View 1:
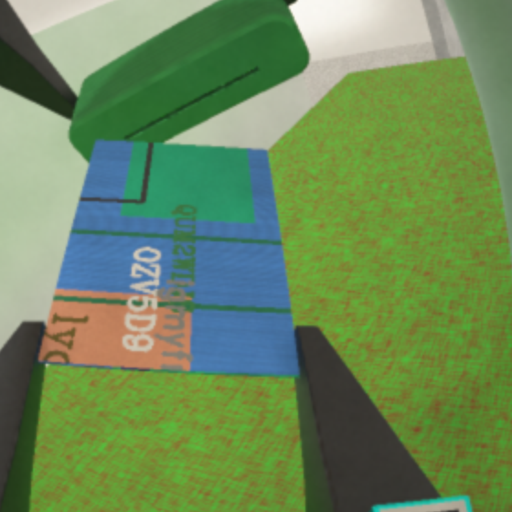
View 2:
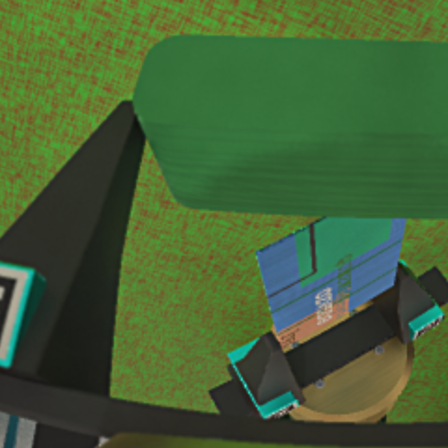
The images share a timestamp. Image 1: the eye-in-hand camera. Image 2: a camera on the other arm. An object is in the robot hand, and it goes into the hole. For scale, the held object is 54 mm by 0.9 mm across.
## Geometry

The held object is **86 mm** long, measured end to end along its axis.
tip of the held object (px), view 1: (181, 144)
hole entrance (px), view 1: (189, 104)
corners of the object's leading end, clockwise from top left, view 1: (100, 139), (262, 149), (262, 151), (100, 142)
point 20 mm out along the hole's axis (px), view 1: (190, 137)
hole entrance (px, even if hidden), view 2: (351, 167)
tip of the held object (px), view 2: (339, 209)
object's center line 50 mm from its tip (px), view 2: (338, 281)
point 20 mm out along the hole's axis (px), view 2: (350, 204)
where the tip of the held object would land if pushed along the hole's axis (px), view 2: (339, 168)
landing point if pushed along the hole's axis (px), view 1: (181, 108)

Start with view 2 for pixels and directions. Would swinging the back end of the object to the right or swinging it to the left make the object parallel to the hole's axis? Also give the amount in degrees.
right, 0.2°

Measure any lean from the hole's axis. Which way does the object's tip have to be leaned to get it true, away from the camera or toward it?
Toward

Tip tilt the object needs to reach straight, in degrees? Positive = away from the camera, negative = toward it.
-3.6°

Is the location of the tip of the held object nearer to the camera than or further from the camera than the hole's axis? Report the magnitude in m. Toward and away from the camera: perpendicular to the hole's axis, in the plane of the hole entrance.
nearer, 0.0003 m

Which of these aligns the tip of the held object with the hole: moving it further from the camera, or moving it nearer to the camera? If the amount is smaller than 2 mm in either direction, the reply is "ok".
ok

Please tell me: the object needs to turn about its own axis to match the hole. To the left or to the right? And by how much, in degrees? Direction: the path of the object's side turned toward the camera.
left, 34.6°

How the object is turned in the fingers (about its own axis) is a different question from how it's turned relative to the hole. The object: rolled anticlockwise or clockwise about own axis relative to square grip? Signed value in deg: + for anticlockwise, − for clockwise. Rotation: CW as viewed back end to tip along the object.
-1.3
